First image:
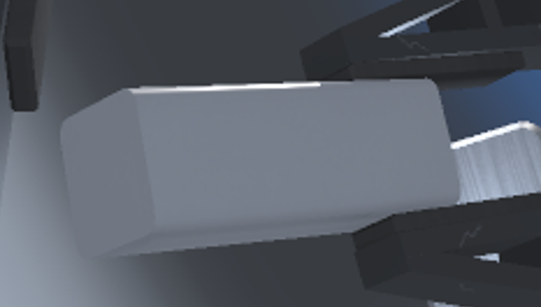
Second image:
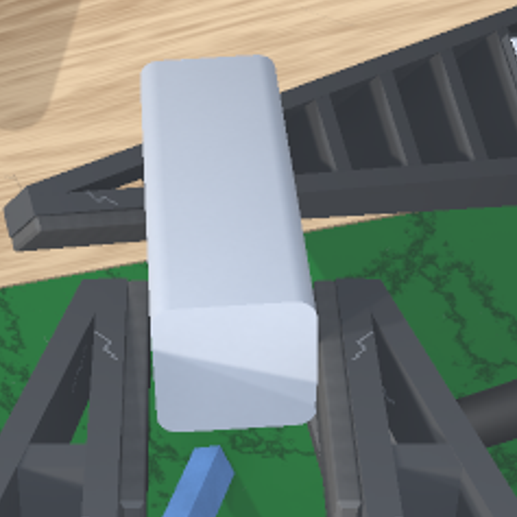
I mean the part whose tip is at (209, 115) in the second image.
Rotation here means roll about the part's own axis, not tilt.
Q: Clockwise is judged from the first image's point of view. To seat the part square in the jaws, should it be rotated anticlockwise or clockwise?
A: anticlockwise

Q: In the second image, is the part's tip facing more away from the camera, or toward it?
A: away

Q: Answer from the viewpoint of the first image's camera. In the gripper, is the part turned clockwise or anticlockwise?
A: clockwise

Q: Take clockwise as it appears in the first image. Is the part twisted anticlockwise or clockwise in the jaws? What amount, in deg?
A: clockwise, 3 deg
